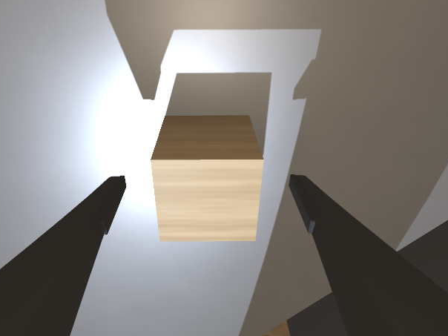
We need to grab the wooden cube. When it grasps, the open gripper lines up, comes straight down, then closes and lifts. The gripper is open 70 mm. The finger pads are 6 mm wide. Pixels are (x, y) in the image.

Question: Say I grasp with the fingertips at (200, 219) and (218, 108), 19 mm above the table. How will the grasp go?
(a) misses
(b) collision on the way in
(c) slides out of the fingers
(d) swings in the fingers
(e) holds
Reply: e
